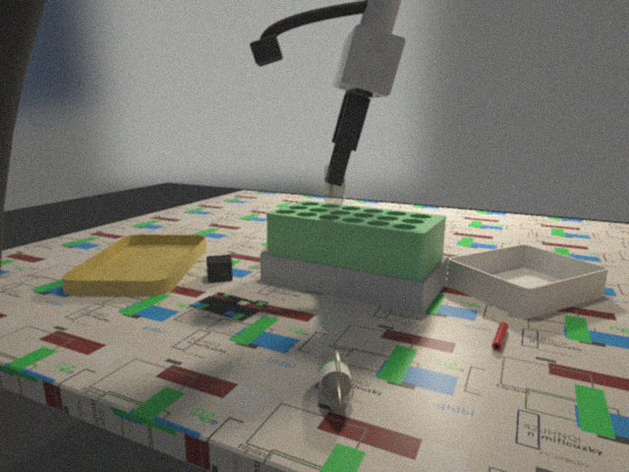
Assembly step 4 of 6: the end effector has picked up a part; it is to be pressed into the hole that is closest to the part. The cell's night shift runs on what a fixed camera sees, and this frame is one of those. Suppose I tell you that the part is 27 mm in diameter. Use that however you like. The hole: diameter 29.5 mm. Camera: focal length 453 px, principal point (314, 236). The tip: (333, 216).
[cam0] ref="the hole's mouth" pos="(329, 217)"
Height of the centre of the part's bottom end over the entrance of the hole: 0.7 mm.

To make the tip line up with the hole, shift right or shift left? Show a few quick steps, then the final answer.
Tip at (333, 216), hole at (329, 217)
Gap along the axis ≈ 0.7 mm
Pushed straight in, it lands at (333, 216)
Its miss has a component of 4.1 px right
Scale that way ≈ 0.74 px/mm
Offset = 4.1 / 0.74 = 5.5 mm
Final answer: left
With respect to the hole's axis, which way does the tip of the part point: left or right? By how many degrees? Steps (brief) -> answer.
Tip at (333, 216)
30 mm back along its center line: (334, 195)
If it were straight, that would be at (333, 194)
The difference has a component of 0.4 px right
At about 0.75 px/mm, that's 0.4 / 0.75 = 0.5 mm
Its rear end leans asin(0.5 / 30) = 1° that way, so its tip points left
Final answer: 1° left
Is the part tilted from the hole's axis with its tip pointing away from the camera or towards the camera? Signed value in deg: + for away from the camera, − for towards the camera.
9
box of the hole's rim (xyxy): [318, 214, 340, 219]
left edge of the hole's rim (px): (318, 217)
